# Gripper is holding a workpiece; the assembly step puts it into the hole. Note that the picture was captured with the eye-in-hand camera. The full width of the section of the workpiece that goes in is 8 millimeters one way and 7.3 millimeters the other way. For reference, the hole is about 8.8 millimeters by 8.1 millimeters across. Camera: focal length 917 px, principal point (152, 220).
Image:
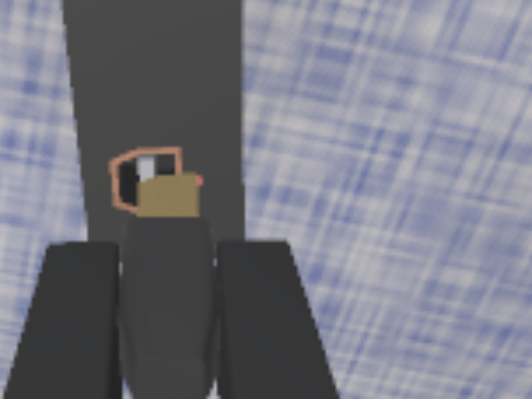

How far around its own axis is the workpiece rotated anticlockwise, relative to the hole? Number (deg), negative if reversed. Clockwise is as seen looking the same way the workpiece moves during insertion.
-2

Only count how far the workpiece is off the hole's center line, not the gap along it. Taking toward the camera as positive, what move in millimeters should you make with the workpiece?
-3.7 mm

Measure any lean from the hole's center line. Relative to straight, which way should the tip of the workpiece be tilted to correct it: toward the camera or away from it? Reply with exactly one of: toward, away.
away

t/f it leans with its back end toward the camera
false

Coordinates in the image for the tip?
(167, 200)

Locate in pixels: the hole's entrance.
(147, 182)

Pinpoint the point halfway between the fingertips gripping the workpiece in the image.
(168, 304)

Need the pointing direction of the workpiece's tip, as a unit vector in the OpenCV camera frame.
[0.01, -0.55, 0.84]

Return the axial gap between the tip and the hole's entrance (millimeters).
11.5
